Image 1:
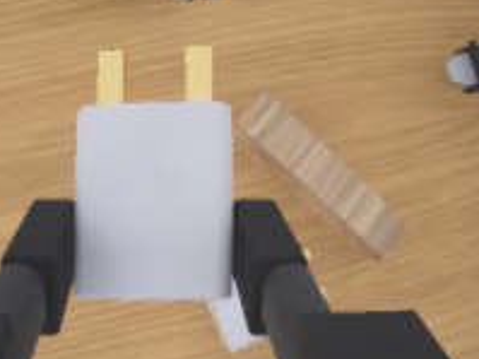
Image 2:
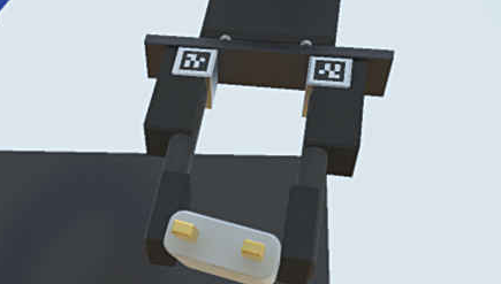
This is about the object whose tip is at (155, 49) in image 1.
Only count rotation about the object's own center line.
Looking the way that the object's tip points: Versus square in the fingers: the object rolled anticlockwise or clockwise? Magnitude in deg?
Anticlockwise, 8.2°

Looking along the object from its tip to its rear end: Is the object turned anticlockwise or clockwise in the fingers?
Clockwise
